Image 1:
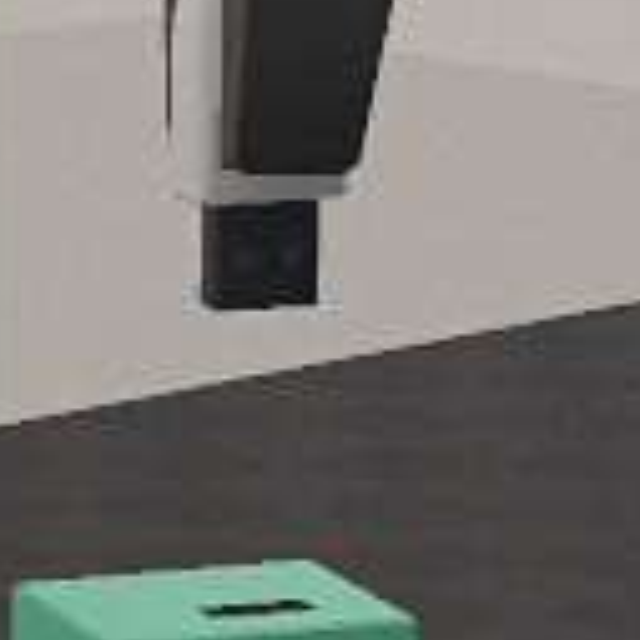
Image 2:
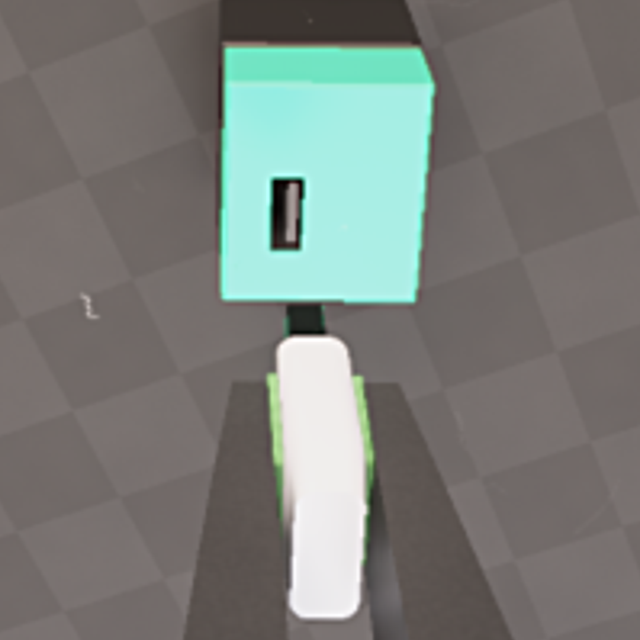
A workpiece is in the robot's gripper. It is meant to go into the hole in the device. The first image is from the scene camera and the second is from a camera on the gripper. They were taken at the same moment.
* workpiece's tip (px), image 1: x=259, y=305
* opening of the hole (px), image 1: x=257, y=609
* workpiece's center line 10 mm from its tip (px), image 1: x=260, y=214
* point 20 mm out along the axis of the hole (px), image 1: x=260, y=429
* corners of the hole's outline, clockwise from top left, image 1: x=194, y=608, x=301, y=599, x=320, y=609, x=212, y=619
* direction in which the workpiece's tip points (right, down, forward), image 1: [-0.02, 0.97, 0.22]
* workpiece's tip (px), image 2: x=302, y=344
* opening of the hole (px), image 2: x=286, y=214
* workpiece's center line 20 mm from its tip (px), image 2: x=314, y=447
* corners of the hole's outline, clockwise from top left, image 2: x=270, y=176, x=305, y=176, x=302, y=252, x=267, y=252
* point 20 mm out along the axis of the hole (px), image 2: x=294, y=287
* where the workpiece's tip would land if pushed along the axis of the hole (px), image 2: x=287, y=213
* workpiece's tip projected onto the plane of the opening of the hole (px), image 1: x=254, y=609
